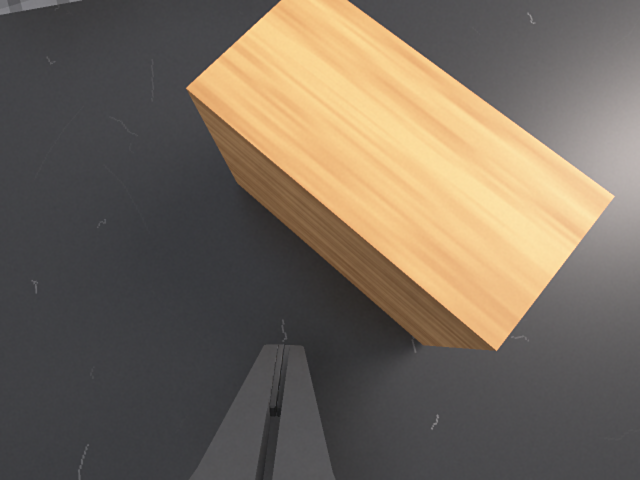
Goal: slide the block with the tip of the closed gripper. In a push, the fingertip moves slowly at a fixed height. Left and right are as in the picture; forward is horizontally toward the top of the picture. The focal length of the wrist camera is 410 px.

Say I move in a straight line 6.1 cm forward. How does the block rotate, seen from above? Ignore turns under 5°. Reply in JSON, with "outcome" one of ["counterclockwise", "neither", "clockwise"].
{"outcome": "clockwise"}
